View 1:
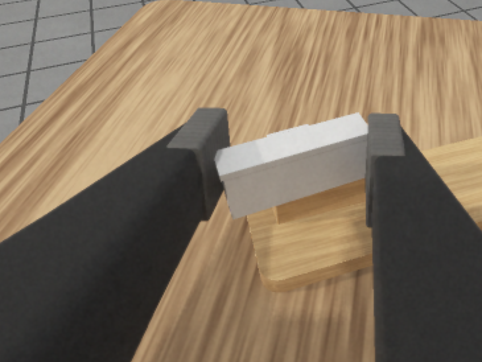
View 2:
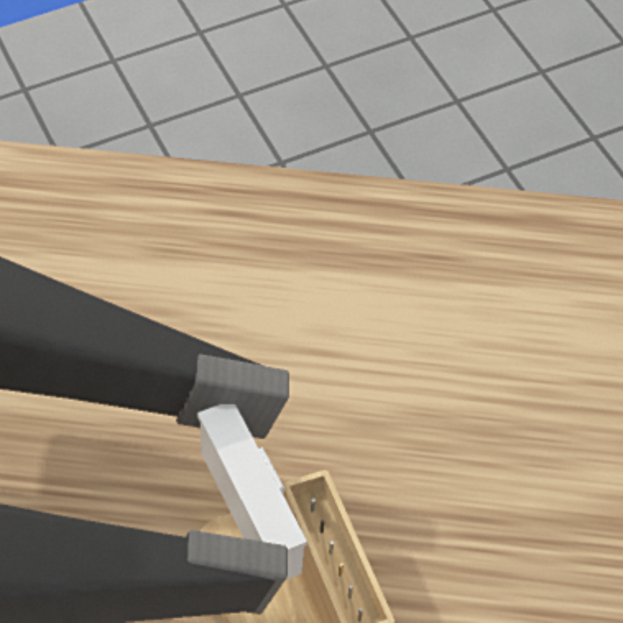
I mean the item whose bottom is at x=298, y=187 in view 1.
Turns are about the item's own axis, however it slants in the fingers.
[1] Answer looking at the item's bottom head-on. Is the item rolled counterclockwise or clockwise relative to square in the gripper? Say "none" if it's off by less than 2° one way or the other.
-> Clockwise

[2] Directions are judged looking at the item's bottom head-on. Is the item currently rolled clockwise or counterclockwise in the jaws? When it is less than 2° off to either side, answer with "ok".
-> Clockwise

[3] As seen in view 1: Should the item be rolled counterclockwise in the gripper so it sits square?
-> No

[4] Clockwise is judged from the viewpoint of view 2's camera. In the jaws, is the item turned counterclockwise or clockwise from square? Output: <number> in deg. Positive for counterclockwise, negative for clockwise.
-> 26
